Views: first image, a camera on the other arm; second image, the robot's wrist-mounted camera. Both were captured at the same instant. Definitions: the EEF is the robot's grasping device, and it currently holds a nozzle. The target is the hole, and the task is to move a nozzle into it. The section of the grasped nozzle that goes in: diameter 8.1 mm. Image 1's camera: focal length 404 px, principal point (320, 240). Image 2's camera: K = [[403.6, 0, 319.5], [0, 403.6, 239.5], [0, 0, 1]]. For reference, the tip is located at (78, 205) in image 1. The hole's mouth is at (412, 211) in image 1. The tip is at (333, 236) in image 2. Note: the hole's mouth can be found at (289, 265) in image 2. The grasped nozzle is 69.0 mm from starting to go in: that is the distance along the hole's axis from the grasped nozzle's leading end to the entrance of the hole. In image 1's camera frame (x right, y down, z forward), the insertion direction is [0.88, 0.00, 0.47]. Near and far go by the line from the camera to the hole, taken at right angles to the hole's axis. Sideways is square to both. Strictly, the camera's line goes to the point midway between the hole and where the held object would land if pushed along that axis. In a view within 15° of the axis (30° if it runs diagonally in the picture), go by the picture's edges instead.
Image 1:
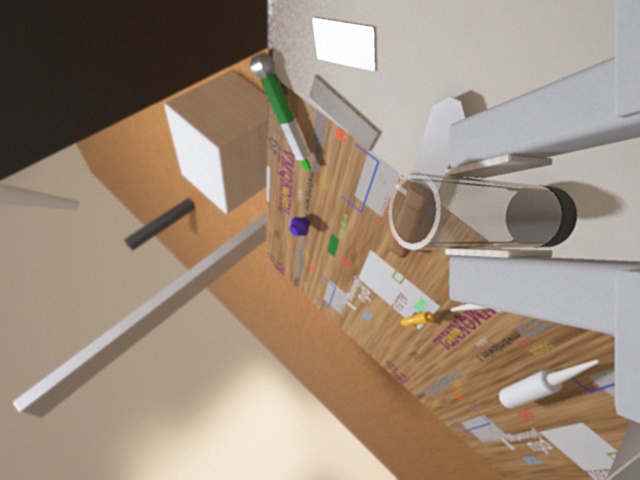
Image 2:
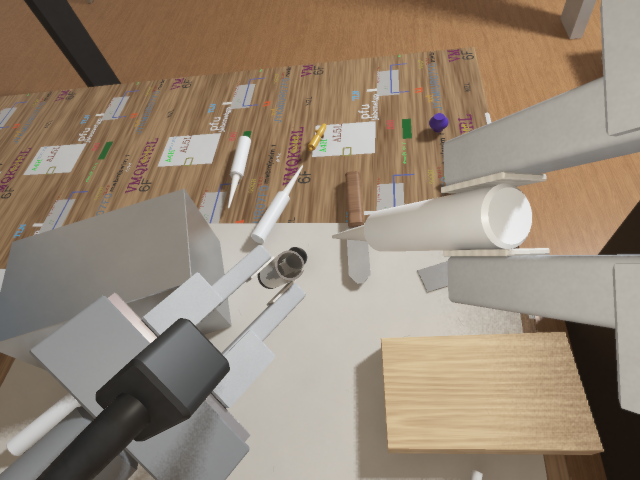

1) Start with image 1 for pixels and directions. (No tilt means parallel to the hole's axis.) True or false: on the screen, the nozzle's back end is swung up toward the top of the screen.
True

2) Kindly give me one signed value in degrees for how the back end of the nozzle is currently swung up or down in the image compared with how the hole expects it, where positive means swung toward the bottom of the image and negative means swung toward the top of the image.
-8°

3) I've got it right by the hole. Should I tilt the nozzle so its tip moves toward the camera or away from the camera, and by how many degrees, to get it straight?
Tip toward the camera, 6°

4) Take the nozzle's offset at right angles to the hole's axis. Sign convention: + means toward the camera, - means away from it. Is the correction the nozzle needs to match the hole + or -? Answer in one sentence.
The correction is +.
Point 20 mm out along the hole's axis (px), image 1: (341, 208)
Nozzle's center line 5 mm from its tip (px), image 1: (41, 200)
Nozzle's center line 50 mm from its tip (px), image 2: (390, 229)
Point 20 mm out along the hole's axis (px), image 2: (299, 259)
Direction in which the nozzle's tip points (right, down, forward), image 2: [-0.35, 0.04, 0.94]
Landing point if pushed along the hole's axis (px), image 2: (290, 261)
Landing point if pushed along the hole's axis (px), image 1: (406, 217)

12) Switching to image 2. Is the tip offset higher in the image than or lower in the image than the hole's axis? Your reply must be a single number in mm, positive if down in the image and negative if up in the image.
-1.7

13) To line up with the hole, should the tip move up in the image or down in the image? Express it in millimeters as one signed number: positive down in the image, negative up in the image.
+1.7

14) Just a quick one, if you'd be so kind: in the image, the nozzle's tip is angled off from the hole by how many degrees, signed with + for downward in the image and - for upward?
-9°

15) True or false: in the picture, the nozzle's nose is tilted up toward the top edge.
True
